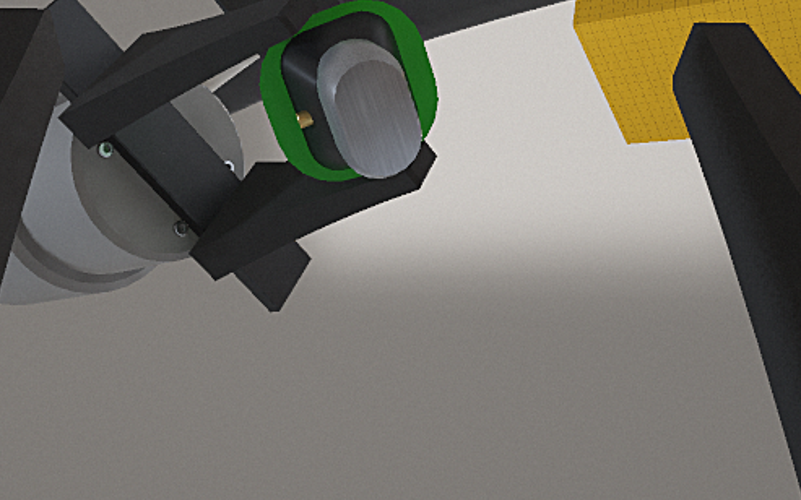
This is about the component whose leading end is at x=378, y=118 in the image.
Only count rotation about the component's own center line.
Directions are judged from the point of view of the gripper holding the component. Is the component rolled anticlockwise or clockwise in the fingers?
anticlockwise
